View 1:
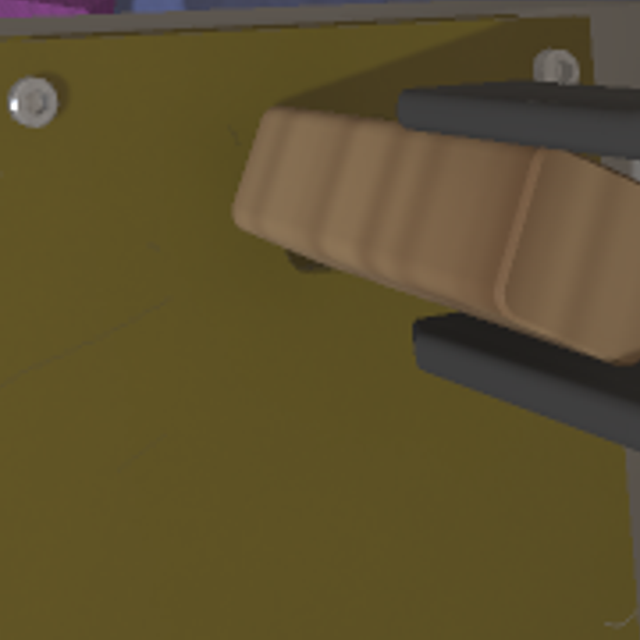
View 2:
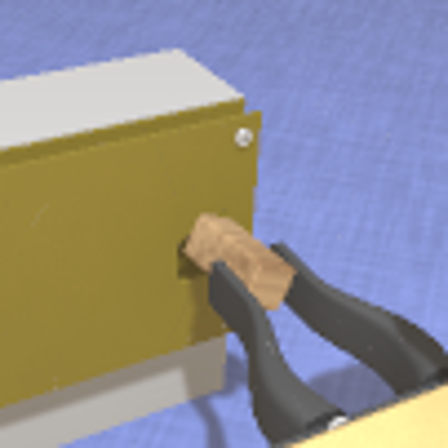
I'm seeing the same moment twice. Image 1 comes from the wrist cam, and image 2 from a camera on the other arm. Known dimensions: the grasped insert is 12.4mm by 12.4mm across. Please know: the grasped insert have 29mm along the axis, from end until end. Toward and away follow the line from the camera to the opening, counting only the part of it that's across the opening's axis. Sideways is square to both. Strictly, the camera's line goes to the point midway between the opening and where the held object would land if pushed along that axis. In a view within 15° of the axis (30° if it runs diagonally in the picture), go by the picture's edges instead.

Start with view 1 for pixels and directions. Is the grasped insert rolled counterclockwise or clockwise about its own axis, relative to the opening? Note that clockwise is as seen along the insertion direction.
Clockwise

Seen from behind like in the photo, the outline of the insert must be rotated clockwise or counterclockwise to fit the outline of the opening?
counterclockwise

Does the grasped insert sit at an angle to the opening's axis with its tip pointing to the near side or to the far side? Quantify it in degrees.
Far side, 3 degrees

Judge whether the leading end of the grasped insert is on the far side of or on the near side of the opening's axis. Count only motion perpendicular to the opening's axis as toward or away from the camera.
Near side

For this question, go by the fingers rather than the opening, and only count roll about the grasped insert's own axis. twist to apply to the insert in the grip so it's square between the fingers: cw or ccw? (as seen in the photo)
ccw

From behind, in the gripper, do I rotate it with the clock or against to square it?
against
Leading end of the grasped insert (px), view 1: (301, 184)
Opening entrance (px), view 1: (347, 194)
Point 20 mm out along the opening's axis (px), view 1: (542, 241)
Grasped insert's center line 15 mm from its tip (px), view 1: (426, 215)
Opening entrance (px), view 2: (201, 254)
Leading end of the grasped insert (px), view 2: (208, 236)
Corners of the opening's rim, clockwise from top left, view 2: (179, 239), (224, 227), (221, 269), (178, 282)
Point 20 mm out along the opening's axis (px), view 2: (239, 293)
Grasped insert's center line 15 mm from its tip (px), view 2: (238, 261)
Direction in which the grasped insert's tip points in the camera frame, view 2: [-0.51, -0.49, 0.70]
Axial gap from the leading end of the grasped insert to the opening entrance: 1.0 mm
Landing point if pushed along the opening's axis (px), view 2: (206, 235)
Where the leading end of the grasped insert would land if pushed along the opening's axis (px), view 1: (293, 182)
